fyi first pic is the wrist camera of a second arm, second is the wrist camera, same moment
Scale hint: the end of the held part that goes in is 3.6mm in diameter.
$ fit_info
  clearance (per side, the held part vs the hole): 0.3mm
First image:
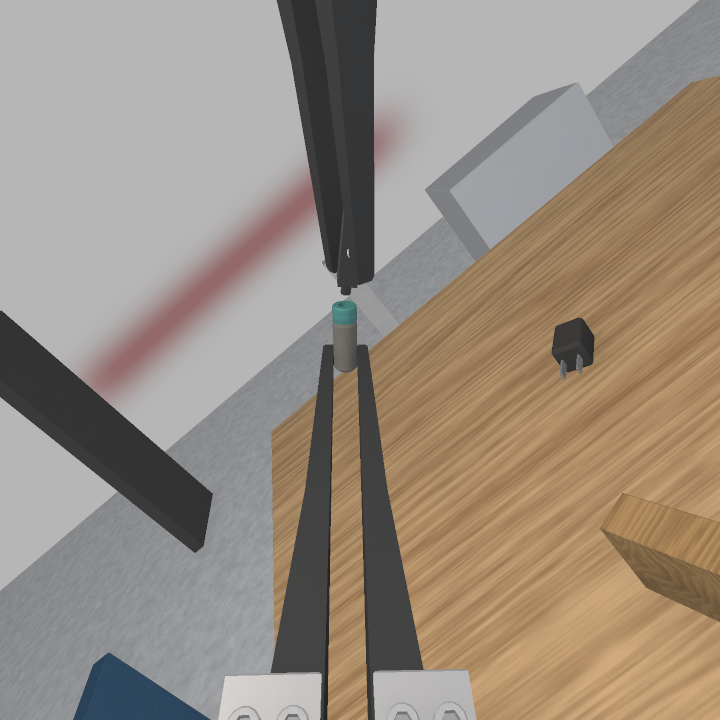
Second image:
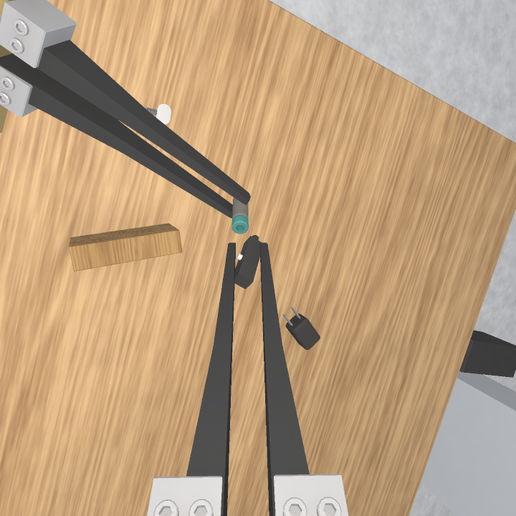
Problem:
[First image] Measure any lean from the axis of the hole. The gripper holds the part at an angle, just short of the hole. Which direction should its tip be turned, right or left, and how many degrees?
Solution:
Right, 6.4 degrees

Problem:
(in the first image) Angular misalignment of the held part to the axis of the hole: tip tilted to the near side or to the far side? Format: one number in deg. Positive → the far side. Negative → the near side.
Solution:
10.4

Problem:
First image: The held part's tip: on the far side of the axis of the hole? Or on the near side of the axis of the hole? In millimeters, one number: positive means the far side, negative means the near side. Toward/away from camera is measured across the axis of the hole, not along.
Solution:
9

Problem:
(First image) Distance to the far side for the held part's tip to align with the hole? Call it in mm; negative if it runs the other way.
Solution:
-9

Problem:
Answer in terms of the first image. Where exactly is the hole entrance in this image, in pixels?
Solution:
x=344, y=304

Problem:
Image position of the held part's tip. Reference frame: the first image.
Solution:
x=345, y=293

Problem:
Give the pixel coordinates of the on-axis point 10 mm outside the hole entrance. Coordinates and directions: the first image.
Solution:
x=343, y=275

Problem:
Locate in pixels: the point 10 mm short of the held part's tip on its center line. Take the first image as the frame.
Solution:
x=348, y=267

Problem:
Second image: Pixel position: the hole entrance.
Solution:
x=240, y=228

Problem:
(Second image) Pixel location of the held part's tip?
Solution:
x=255, y=237

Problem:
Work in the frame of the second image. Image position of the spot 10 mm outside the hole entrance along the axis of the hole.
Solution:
x=239, y=241

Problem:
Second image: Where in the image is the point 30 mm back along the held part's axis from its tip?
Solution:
x=242, y=280

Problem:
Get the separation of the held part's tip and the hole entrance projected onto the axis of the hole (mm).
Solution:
1 mm

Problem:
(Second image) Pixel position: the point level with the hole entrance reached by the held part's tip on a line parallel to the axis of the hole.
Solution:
x=255, y=236

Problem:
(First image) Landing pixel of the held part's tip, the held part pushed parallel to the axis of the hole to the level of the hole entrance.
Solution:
x=345, y=294

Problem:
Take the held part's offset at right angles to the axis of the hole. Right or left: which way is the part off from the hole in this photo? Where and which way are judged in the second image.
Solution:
It's off to the right.

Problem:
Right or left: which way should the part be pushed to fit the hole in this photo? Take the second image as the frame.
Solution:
It should be pushed to the left.

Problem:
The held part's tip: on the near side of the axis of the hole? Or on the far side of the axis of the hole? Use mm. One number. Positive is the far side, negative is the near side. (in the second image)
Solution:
6

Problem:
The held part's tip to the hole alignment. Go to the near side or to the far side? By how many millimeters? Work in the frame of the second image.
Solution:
near side, 6 mm
